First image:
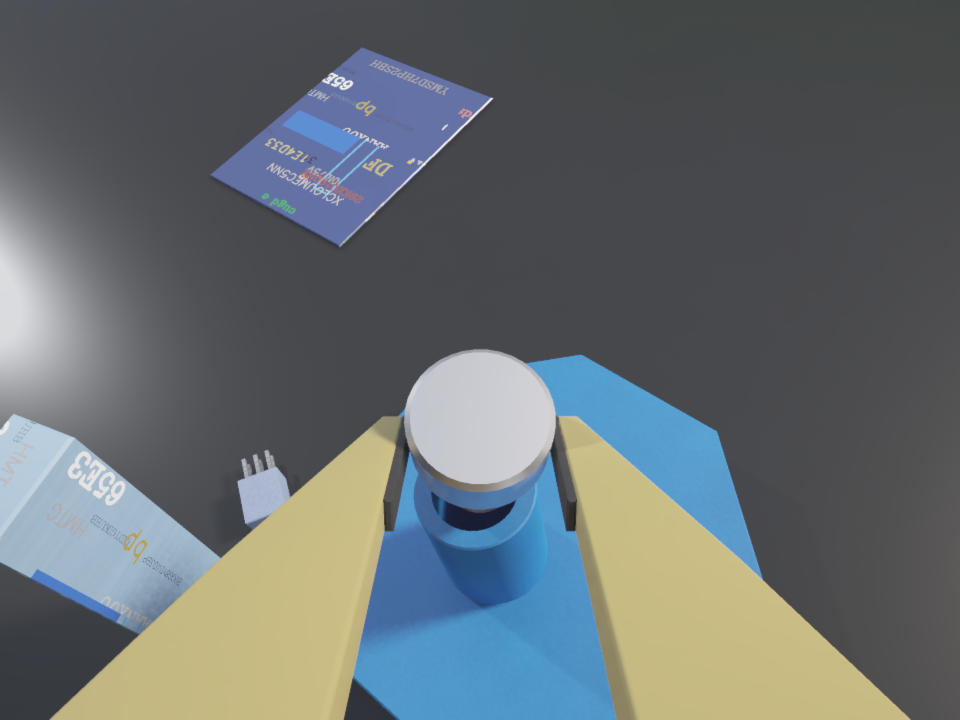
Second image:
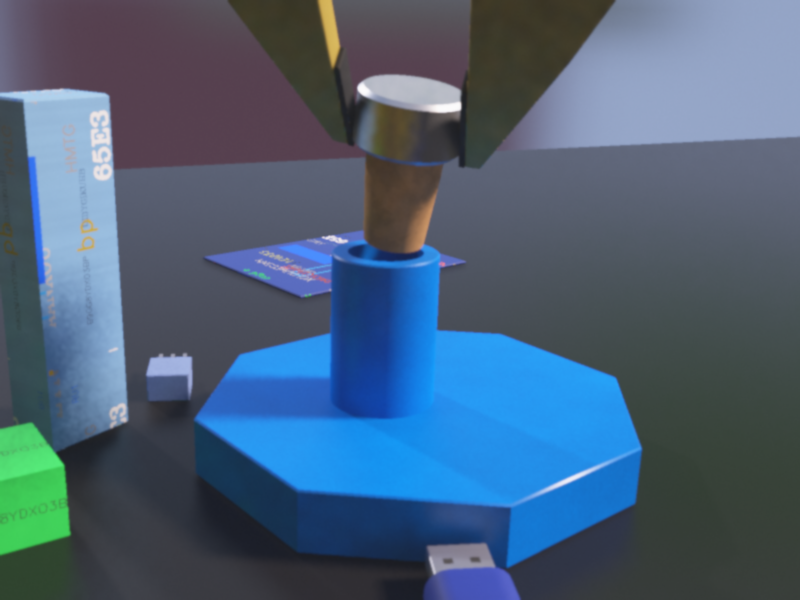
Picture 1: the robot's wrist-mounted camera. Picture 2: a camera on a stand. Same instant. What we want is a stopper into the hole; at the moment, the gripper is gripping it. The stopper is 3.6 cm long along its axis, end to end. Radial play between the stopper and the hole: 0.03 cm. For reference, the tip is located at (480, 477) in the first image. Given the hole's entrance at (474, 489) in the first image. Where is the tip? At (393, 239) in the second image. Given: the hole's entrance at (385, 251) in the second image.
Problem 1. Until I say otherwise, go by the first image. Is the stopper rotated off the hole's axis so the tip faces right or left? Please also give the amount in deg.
Left, 5 degrees

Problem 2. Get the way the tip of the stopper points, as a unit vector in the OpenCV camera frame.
[0.00, 0.41, 0.91]

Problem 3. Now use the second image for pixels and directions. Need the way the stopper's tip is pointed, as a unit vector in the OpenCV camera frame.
[-0.13, 0.88, 0.46]

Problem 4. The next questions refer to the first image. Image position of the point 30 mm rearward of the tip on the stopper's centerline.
(480, 429)

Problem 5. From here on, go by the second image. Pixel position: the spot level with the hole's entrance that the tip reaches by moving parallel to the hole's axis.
(393, 251)

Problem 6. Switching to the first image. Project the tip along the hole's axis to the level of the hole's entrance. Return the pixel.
(481, 483)

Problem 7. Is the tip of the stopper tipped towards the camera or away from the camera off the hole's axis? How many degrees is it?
Away, 11 degrees

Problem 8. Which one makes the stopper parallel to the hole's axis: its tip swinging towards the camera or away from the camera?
Towards

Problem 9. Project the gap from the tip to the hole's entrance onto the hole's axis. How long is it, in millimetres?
3 mm

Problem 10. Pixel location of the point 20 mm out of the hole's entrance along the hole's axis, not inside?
(459, 445)

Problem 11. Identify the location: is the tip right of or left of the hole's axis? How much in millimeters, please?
Right, 2 mm

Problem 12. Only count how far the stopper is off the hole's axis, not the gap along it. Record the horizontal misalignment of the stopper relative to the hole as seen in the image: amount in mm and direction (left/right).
2 mm right

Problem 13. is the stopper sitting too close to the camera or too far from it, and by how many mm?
too far from the camera, 1 mm

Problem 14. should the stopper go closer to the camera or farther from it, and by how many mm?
closer to the camera, 1 mm

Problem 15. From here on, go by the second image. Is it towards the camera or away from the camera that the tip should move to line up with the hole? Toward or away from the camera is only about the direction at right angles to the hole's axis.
Towards

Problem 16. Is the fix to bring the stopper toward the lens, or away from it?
Toward the lens, 1 mm.
